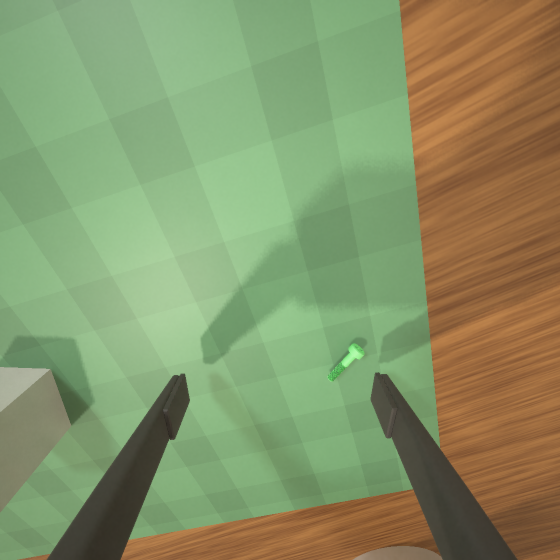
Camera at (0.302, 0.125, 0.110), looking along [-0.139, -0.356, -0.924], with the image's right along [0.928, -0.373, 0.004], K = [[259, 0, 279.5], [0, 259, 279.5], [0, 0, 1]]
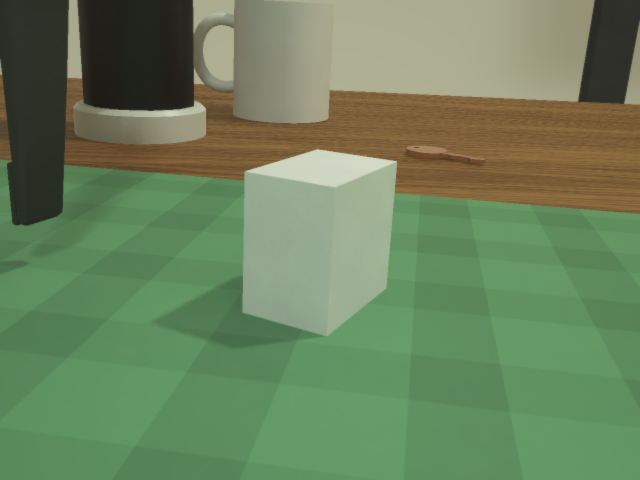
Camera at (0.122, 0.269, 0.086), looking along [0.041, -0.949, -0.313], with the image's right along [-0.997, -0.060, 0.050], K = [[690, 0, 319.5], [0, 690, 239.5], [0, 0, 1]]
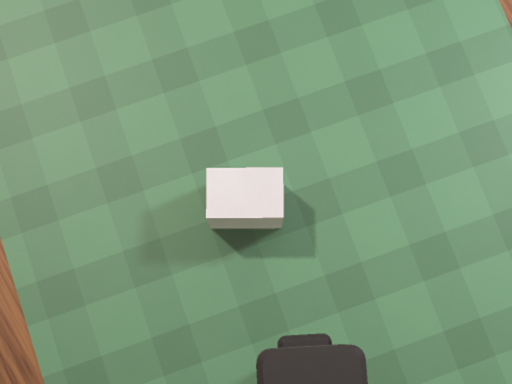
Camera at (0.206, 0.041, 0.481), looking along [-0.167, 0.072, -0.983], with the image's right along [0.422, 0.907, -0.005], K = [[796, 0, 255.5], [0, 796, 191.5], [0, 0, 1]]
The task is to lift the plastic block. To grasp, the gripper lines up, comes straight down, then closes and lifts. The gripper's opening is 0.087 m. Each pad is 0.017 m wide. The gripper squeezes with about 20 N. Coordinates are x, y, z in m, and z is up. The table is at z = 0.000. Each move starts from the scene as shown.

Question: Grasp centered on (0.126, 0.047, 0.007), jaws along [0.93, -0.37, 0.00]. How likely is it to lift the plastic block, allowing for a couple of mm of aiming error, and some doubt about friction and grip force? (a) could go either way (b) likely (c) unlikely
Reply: b

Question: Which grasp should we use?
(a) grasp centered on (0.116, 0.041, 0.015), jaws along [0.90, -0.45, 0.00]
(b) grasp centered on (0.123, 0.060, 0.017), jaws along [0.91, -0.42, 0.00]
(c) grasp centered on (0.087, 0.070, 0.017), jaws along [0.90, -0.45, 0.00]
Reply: (b)

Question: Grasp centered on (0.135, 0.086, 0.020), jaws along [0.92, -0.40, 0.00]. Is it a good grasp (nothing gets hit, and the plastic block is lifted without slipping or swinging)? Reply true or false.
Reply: true

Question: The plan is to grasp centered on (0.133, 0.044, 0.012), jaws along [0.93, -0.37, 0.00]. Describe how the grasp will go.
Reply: It's held firmly, and lifts cleanly.

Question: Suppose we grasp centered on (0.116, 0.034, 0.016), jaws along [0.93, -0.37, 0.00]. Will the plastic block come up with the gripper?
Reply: No

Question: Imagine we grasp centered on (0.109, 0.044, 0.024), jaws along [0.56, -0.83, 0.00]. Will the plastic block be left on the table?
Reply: Yes

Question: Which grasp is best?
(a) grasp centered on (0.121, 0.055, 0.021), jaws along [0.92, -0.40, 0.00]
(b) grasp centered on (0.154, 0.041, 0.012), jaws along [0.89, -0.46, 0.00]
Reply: (a)

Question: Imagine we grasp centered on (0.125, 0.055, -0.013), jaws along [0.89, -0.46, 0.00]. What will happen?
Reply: A finger hits the table on the way in.
